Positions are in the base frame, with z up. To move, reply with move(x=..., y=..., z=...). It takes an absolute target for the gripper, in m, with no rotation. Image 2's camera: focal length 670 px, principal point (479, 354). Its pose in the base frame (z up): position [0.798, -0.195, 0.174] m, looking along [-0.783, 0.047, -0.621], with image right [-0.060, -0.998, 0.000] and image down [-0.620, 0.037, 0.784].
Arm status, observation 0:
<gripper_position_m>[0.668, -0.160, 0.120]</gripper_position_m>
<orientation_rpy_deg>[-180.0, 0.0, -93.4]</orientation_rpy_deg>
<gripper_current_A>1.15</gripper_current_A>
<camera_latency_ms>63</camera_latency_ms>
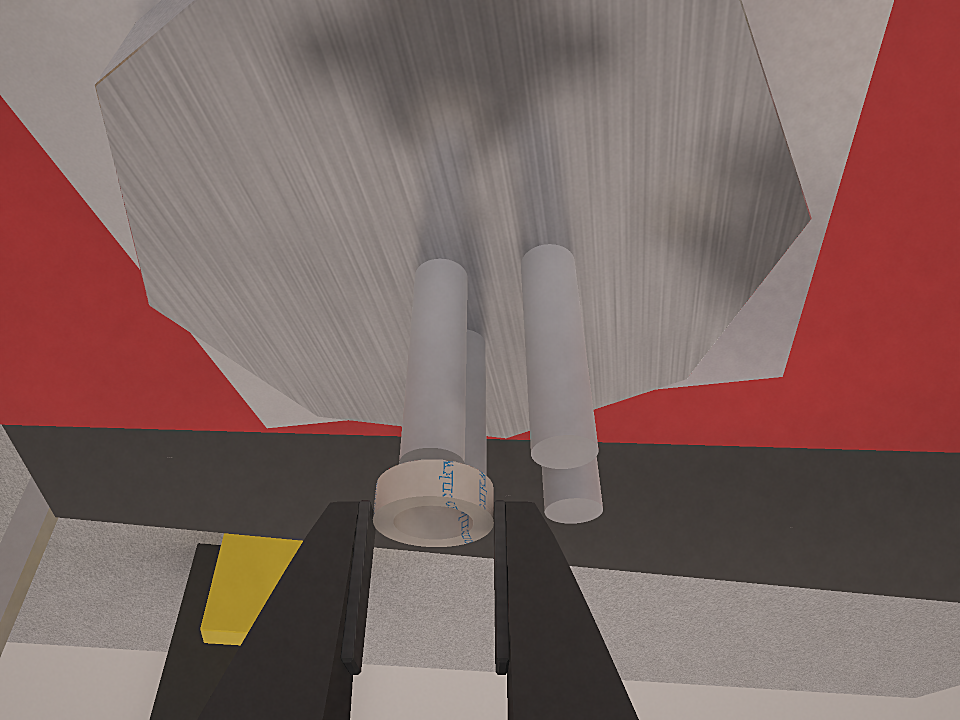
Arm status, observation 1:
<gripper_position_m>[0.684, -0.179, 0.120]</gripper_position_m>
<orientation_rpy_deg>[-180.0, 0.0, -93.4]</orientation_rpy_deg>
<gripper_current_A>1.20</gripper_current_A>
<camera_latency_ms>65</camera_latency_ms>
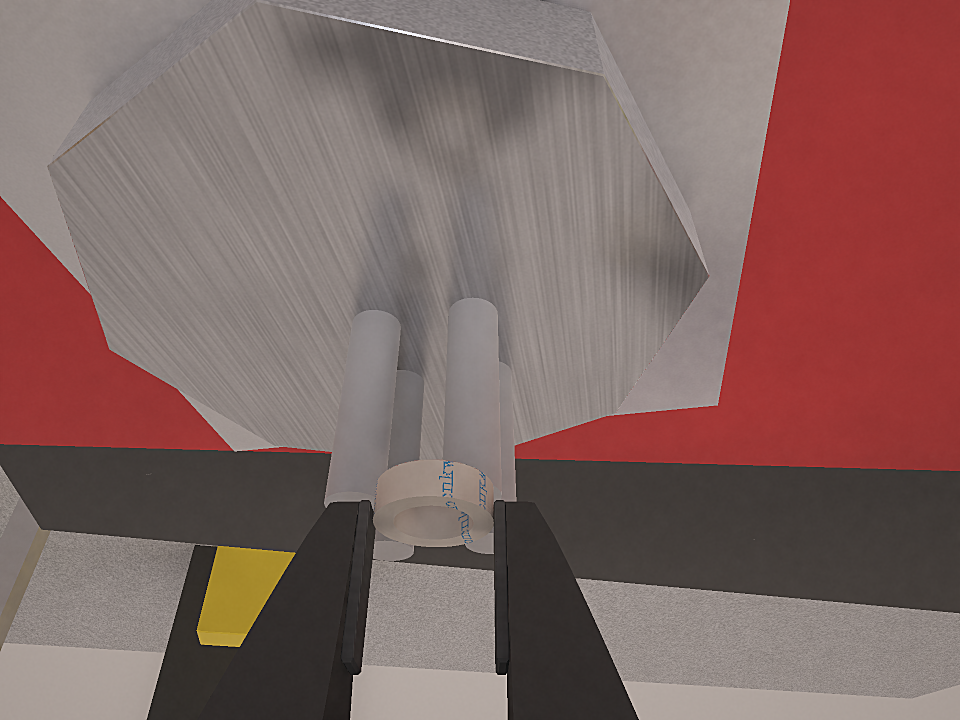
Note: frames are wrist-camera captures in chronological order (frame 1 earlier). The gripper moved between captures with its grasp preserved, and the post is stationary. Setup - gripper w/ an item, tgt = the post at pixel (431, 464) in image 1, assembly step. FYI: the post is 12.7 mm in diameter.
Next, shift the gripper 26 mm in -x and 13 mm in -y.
move(x=0.658, y=-0.192, z=0.120)

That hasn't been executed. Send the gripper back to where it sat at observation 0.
move(x=0.668, y=-0.160, z=0.120)
